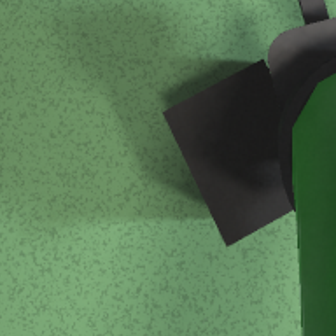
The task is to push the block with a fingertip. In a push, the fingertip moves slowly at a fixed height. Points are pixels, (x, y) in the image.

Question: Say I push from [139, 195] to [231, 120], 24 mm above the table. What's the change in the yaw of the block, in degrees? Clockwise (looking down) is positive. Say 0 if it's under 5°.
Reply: 19
